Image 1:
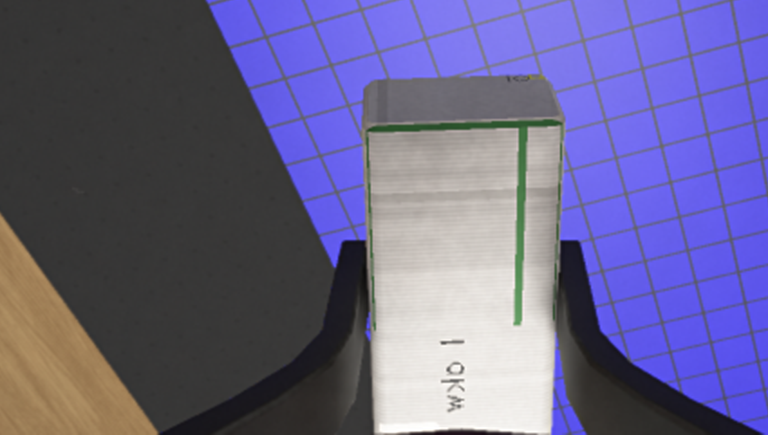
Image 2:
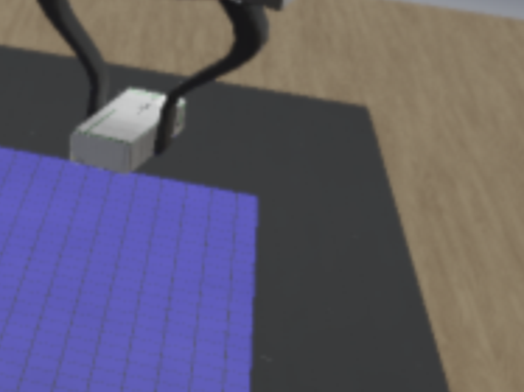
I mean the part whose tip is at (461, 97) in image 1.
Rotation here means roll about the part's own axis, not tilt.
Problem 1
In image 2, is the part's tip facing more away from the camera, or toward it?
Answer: Toward
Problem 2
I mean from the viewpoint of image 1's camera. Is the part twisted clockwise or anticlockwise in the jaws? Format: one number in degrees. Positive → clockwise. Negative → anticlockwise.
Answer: -4
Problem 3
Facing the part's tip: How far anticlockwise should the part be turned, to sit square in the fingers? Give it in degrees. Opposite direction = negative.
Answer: -4
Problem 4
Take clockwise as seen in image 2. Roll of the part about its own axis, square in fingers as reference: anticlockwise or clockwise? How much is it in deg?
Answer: 4° anticlockwise
